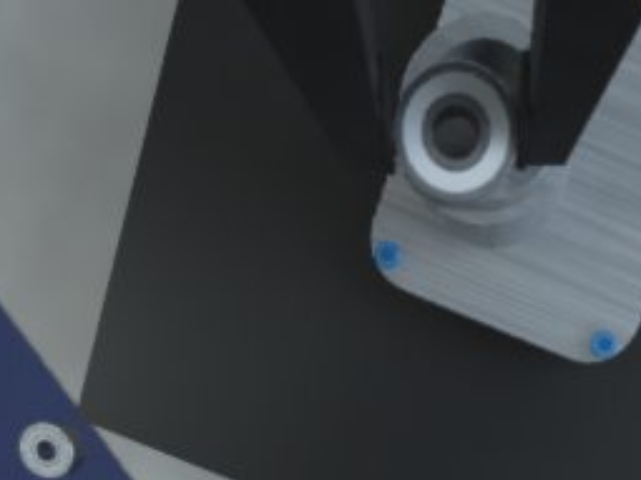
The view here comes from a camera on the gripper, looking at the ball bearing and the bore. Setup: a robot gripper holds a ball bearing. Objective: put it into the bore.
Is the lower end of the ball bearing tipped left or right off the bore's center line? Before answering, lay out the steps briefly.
Lower end at [456, 143]
10 mm back along its center line: [455, 131]
If it were straight, that would be at [450, 127]
The difference has a component of 5.2 px right
At about 6.76 px/mm, that's 5.2 / 6.76 = 0.8 mm
Its upper end leans asin(0.8 / 10) = 5° that way, so its lower end points left
Answer: left

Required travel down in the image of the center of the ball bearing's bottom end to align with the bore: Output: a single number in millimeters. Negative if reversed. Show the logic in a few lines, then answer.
Lower end at [456, 143], bore at [482, 109]
Gap along the axis ≈ 1.0 mm
Pushed straight in, it lands at [456, 144]
Its miss has a component of 34.8 px down in the image
Scale that way ≈ 7.04 px/mm
Offset = 34.8 / 7.04 = 4.9 mm
Answer: -4.9

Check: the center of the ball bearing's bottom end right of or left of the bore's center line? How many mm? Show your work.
Lower end at [456, 143], bore at [482, 109]
Gap along the axis ≈ 1.0 mm
Pushed straight in, it lands at [456, 144]
Its miss has a component of 26.0 px left
Scale that way ≈ 6.28 px/mm
Offset = 26.0 / 6.28 = 4.1 mm
Answer: left, 4.1 mm

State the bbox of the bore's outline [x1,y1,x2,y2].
[420, 38, 545, 178]

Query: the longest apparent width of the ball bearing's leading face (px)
136 px

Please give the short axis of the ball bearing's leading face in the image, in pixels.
120 px

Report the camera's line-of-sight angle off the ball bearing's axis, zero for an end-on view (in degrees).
9°

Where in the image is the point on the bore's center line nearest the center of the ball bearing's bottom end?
[482, 107]
